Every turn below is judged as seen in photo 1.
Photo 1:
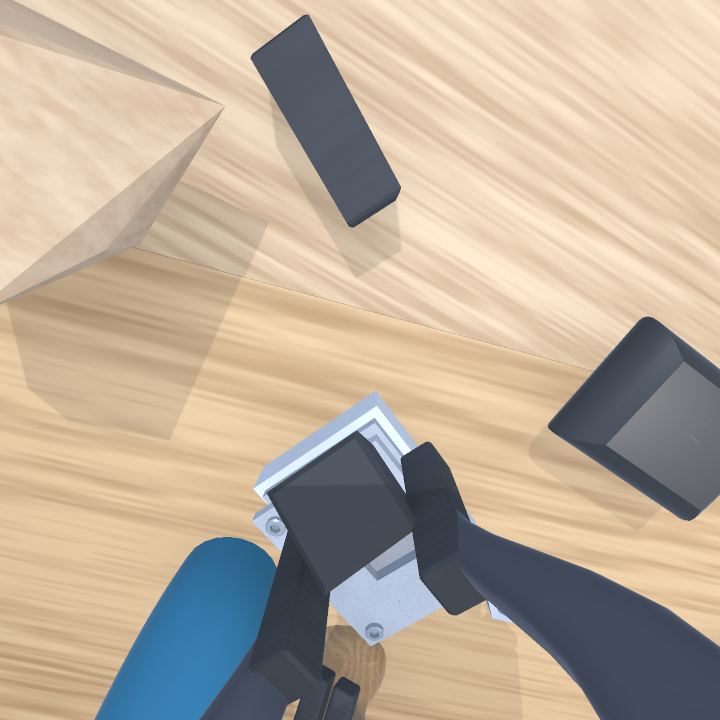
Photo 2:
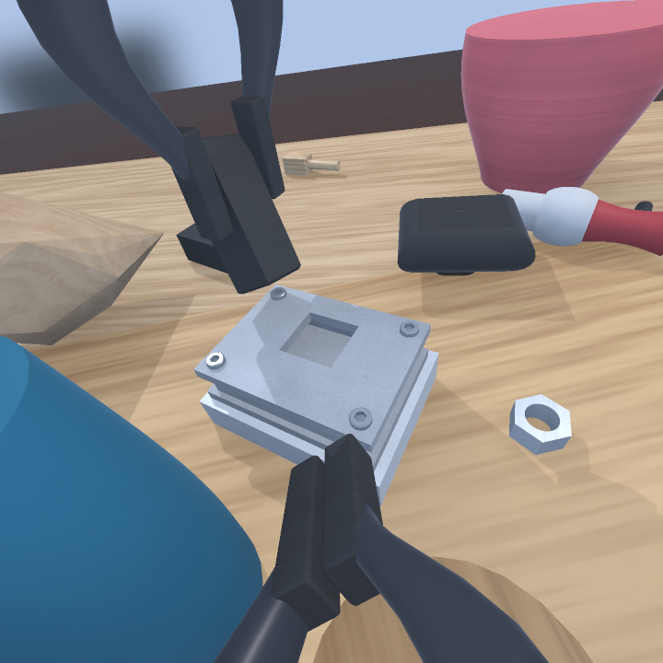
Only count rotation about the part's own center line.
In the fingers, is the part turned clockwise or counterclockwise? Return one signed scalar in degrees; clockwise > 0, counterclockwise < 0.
-3
